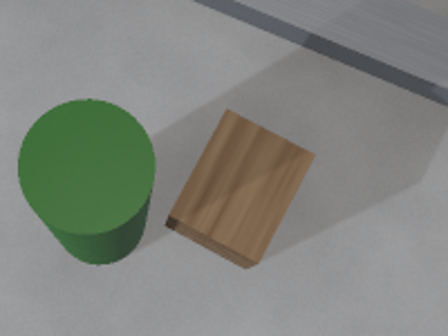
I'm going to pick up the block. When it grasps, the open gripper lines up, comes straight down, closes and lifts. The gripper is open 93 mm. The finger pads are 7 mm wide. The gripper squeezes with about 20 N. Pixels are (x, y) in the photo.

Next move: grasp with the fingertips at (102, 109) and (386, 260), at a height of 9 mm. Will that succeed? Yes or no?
Yes
